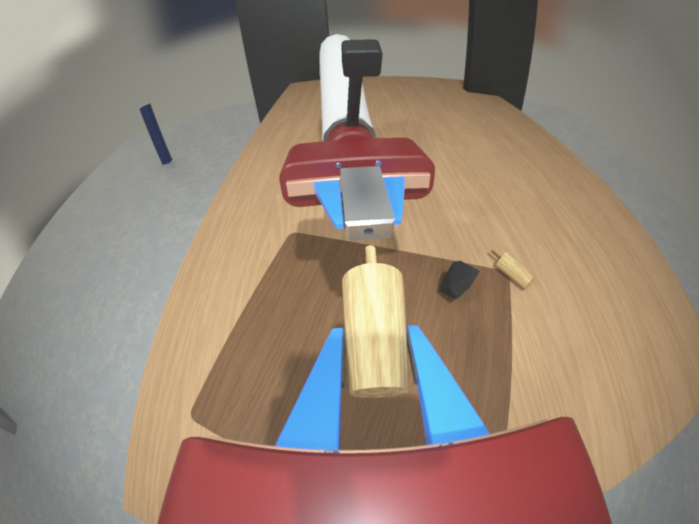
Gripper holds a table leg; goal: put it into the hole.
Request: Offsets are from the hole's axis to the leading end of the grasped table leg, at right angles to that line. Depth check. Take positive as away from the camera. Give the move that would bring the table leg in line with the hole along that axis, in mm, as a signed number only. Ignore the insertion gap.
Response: +5

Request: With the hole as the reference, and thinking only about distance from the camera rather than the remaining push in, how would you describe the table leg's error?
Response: Closer to the camera than the target

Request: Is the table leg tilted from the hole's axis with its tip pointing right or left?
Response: Right

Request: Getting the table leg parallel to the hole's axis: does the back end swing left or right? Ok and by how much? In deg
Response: Right, 4°

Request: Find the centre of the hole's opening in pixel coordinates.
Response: (368, 232)

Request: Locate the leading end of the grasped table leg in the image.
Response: (370, 248)

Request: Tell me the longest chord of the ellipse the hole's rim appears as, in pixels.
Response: 12 px

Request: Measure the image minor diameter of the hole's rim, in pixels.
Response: 8 px

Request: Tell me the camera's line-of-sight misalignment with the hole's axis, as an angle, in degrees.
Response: 46°

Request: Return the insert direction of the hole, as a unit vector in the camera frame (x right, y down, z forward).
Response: [-0.07, -0.78, 0.62]

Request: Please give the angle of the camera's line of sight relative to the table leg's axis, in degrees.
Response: 49°

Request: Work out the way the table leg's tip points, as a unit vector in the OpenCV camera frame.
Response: [-0.01, -0.79, 0.62]

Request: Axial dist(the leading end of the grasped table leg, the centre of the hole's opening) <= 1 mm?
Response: No

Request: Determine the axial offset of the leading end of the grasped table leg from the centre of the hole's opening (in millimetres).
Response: 19 mm

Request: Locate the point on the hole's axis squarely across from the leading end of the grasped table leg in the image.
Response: (372, 253)

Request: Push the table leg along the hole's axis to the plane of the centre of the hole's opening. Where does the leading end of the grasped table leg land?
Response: (366, 226)
